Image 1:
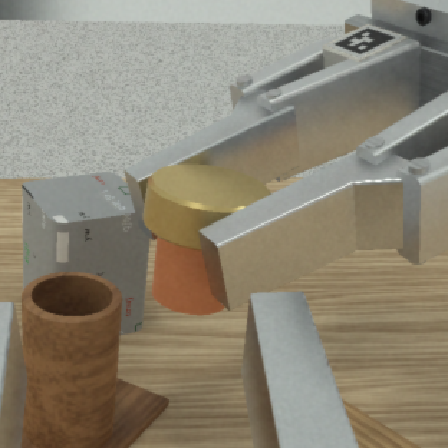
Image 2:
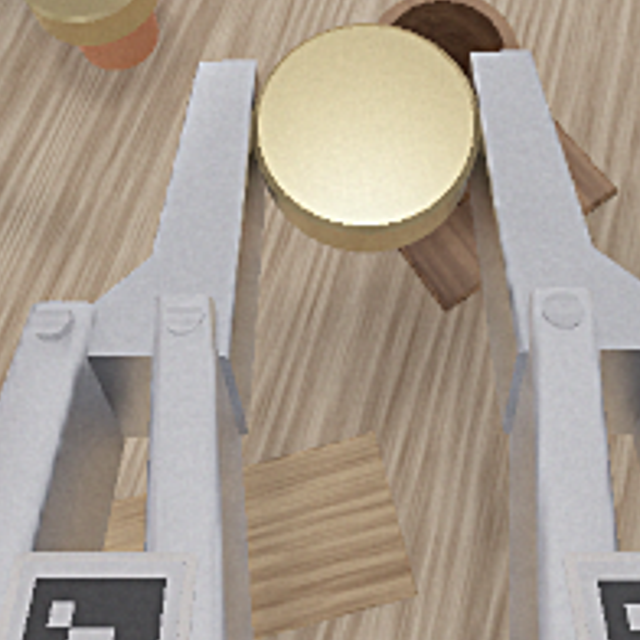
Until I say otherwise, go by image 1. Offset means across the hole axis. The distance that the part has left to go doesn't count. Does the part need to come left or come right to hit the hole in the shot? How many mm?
Left, 33 mm

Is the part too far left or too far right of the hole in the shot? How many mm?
Right, 33 mm

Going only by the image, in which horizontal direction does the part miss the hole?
Rightward

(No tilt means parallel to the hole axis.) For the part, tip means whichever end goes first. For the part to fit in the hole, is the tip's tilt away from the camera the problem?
No

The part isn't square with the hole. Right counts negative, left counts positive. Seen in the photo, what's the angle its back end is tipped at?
-3°

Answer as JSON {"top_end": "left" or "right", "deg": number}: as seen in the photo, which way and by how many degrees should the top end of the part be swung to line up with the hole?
{"top_end": "left", "deg": 3}

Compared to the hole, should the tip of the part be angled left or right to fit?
Right.
